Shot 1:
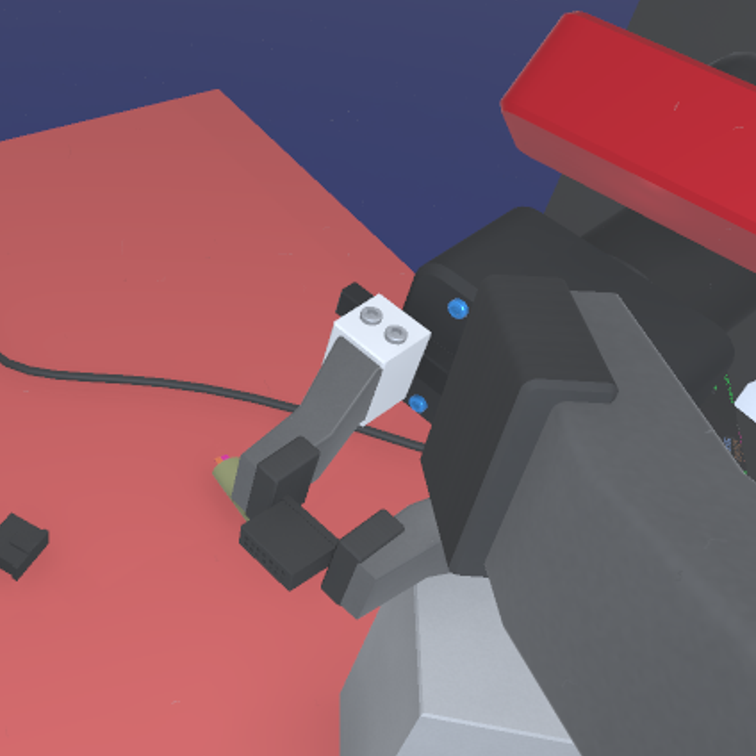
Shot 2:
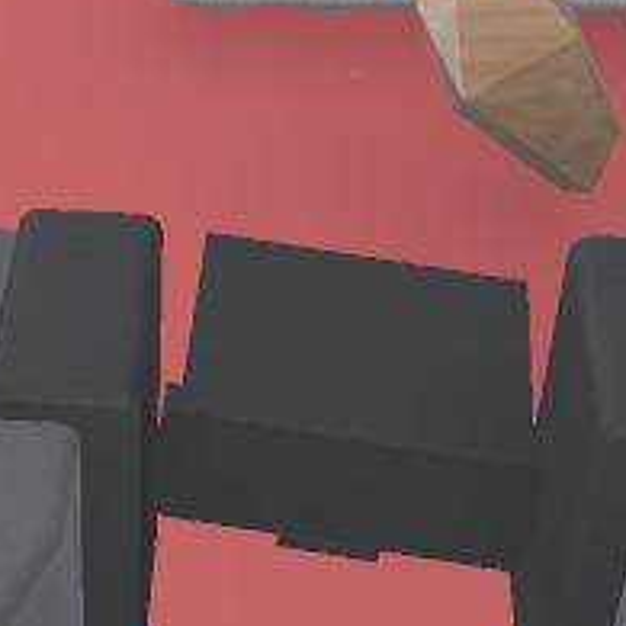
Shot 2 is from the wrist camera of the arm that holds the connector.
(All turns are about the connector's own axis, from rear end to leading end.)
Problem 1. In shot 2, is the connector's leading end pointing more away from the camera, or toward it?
Away

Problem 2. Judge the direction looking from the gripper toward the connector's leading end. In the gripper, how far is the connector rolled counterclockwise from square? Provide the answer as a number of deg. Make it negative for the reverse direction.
-6
